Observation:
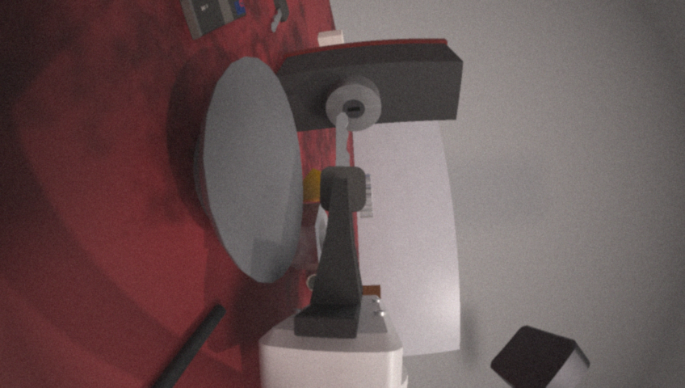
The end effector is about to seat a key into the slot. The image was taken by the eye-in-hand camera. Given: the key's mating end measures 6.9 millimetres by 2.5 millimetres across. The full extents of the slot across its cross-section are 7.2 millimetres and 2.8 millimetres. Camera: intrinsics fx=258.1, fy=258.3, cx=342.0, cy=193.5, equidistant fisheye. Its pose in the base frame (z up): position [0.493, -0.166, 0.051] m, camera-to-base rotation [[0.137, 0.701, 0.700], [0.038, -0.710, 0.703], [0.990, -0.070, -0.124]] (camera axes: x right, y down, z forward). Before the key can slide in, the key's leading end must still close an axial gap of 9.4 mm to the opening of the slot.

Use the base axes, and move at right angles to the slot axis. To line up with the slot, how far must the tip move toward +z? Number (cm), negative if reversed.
0.55

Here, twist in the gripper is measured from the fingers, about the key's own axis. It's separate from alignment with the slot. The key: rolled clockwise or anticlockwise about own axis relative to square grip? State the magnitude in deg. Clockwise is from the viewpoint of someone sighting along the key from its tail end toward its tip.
7.1° clockwise

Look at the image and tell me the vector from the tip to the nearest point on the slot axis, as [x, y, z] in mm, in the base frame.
[3.4, 0.3, 5.5]

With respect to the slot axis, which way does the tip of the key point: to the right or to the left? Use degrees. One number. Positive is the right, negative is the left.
-1.5

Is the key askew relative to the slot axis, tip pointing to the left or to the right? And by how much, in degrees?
1.5° left

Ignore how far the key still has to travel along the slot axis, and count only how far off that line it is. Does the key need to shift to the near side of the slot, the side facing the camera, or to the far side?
far

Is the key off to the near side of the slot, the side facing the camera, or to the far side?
near

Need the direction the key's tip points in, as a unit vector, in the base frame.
[-0.49, 0.87, 0.03]

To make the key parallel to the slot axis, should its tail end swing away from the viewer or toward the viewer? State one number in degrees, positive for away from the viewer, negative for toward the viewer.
-25.2
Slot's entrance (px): [353, 109]
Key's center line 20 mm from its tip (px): [342, 146]
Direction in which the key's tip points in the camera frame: [0.00, -0.96, 0.26]
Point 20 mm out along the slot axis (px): [353, 129]
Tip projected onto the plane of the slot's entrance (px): [343, 105]
